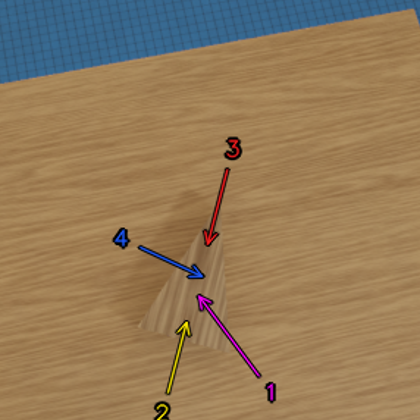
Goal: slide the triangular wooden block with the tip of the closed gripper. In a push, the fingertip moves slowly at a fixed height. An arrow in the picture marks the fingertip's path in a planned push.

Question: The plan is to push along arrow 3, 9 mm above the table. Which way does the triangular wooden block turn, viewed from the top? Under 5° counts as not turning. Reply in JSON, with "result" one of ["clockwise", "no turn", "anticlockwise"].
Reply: {"result": "no turn"}
